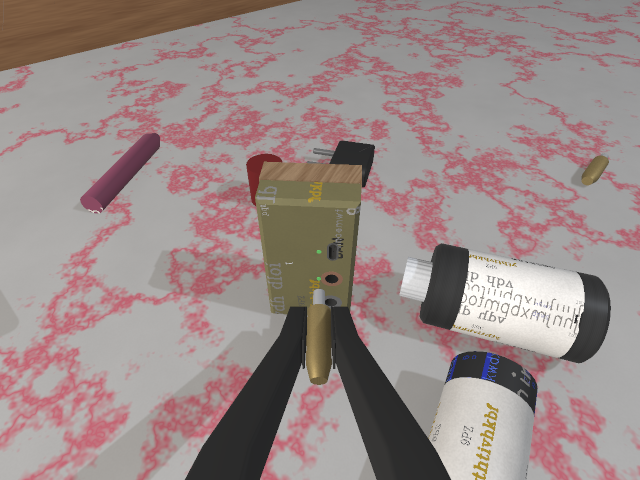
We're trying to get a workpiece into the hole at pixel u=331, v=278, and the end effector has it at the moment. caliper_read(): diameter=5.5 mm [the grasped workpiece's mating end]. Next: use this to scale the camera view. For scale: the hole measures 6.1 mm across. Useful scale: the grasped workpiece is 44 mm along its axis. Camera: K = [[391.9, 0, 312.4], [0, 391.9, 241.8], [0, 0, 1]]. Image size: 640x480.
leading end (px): (319, 291)
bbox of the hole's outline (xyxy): [325, 274, 338, 283]
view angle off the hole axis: 49.5 deg
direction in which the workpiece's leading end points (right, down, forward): [0.01, -0.71, 0.70]
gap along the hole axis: 1.5 mm
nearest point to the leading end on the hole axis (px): (331, 281)
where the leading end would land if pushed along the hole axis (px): (319, 288)
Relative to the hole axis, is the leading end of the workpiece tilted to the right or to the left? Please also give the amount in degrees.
3.7 deg left
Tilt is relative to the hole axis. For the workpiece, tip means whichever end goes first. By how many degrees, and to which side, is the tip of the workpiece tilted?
3.7° to the left
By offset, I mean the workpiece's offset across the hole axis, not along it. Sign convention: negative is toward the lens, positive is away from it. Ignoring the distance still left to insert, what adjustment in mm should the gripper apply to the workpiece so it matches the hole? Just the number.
-7.6
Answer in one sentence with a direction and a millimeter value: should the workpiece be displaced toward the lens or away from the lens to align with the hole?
It should be displaced 7.6 mm toward the lens.
